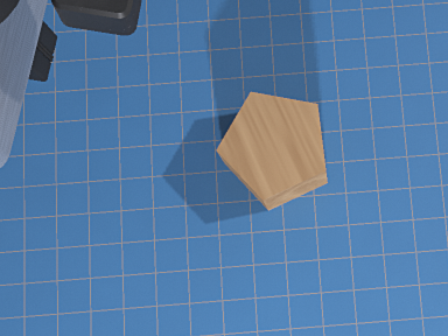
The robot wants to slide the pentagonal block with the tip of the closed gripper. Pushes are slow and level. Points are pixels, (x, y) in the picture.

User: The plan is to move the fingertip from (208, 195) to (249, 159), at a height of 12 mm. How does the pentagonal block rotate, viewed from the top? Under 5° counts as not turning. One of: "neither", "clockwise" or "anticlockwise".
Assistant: clockwise
